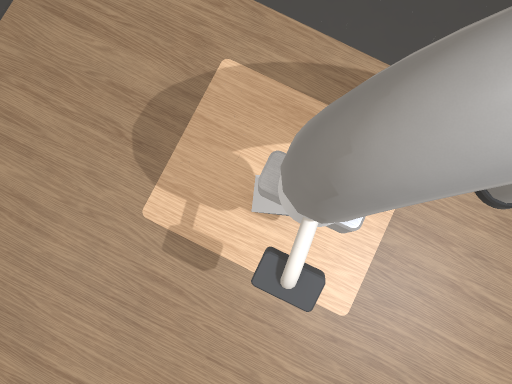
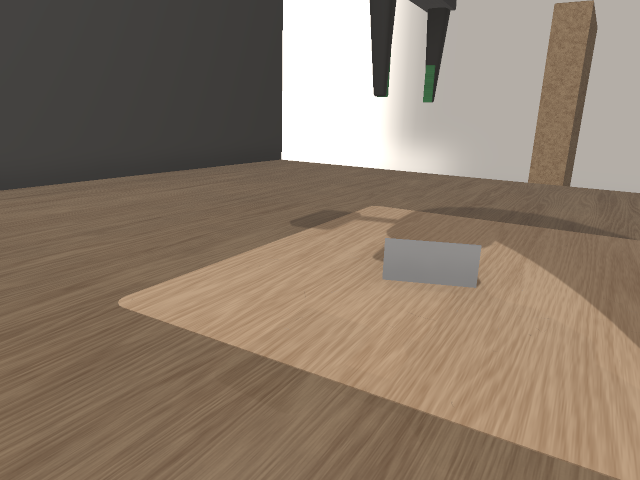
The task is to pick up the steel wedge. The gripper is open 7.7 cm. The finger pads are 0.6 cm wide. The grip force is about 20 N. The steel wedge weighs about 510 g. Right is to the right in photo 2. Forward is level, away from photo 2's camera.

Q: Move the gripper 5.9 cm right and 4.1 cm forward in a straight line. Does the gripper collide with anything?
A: No
